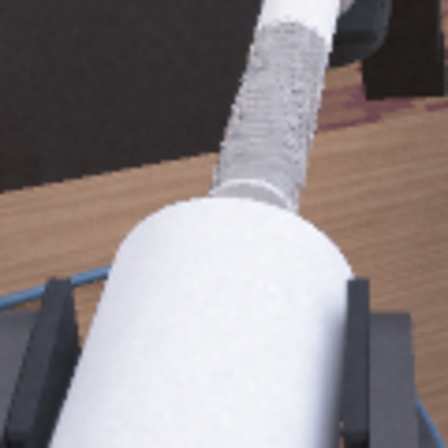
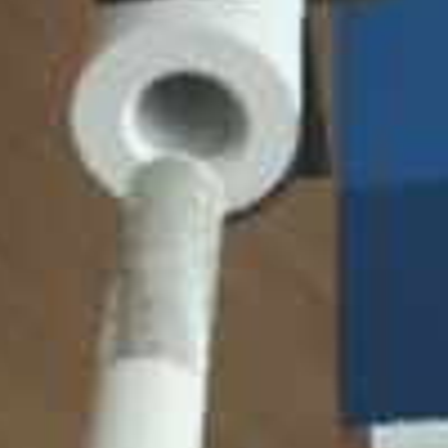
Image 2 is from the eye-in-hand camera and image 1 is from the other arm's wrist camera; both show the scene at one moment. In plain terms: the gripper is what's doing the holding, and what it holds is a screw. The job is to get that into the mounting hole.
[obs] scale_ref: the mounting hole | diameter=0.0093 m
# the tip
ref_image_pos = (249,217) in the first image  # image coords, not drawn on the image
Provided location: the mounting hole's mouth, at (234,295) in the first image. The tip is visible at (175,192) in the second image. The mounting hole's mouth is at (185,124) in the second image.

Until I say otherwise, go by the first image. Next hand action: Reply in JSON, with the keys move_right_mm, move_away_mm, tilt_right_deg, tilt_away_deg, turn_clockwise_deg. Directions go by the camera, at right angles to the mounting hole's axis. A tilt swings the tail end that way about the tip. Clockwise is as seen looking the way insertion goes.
{"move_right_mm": 0.3, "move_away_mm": -0.3, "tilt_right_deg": 0, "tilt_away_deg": 0, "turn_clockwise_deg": 0}

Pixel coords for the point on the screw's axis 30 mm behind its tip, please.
(294,35)

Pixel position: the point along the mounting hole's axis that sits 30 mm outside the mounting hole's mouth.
(283,87)

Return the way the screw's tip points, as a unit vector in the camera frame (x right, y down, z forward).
[-0.06, 0.56, -0.83]

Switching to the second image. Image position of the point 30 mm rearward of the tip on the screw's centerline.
(143,431)

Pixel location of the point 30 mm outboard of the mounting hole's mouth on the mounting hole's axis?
(159,337)

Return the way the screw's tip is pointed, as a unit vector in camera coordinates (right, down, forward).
[-0.03, -0.58, 0.81]

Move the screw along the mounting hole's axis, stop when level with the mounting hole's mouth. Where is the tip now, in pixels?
(183,127)

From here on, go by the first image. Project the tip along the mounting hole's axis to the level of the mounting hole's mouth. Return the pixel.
(230,297)
